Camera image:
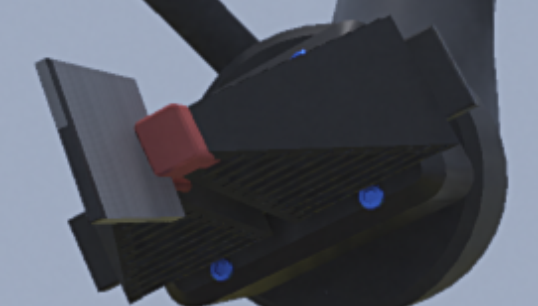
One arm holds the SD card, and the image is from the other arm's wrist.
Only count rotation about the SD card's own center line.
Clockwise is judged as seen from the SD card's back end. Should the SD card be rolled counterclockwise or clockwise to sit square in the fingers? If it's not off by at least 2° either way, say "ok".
clockwise

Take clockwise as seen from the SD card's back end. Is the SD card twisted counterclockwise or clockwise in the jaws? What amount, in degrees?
5° counterclockwise

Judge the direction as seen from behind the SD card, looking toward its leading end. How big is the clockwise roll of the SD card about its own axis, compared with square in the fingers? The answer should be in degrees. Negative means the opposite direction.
-5

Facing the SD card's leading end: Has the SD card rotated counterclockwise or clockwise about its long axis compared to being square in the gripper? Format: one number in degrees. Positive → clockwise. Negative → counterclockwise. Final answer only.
+5
